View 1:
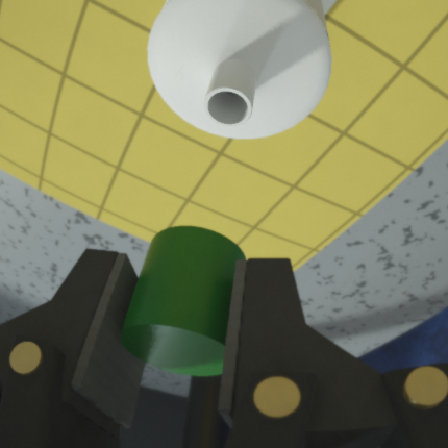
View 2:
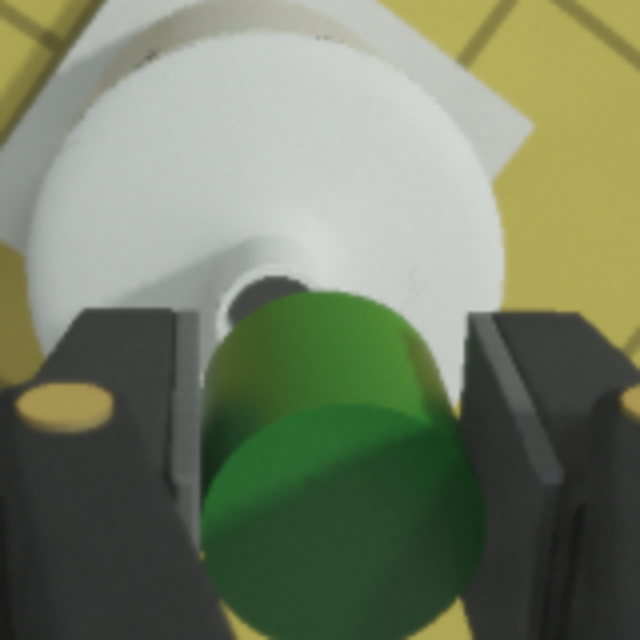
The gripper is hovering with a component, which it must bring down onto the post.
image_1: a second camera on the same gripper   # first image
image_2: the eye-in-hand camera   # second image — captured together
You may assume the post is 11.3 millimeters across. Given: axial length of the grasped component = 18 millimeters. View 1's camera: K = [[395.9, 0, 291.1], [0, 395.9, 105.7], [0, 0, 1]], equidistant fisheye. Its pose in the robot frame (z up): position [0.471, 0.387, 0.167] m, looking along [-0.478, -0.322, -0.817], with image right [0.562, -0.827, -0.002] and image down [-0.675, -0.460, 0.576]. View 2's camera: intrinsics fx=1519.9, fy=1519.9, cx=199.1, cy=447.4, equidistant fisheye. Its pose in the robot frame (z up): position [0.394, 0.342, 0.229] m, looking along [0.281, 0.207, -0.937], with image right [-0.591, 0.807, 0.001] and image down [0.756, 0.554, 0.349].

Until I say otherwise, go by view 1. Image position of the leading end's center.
(197, 258)
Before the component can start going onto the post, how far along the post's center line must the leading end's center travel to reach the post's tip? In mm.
36 mm
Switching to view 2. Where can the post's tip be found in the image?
(275, 324)
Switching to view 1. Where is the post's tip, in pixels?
(227, 108)
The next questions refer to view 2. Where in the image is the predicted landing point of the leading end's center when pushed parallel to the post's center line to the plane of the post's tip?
(290, 274)
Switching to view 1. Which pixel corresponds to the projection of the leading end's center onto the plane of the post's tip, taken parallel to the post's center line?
(224, 124)
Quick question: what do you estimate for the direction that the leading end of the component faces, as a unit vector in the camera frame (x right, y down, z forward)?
[0.01, -0.49, 0.87]
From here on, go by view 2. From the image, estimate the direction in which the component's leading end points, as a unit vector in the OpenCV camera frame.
[0.00, -0.45, 0.90]
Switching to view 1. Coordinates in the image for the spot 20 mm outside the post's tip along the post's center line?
(213, 170)
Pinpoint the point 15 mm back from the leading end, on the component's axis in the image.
(181, 335)
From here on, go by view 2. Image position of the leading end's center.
(321, 403)
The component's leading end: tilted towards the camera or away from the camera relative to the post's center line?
towards
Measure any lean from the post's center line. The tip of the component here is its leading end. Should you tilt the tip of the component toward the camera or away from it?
away
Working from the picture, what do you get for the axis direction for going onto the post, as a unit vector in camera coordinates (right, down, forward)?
[0.00, -0.35, 0.94]
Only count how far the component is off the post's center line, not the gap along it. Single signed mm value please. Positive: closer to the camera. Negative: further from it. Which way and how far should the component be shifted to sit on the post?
-4
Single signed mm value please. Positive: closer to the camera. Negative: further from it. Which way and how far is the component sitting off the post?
4
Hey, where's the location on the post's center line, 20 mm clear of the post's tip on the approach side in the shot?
(288, 393)
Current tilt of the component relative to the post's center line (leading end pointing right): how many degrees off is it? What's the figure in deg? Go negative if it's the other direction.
1
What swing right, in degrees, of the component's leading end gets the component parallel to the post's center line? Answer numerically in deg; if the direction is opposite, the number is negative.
-1
